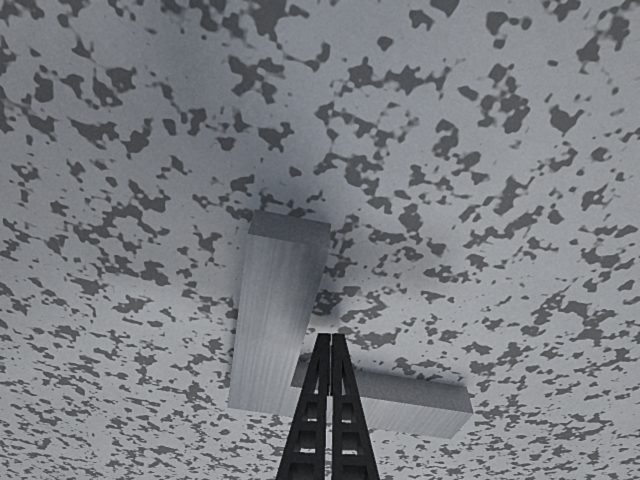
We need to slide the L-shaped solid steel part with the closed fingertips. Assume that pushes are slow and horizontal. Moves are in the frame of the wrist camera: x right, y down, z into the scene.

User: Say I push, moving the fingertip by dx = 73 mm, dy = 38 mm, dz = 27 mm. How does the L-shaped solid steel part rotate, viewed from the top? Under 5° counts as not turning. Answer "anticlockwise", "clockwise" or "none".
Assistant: none
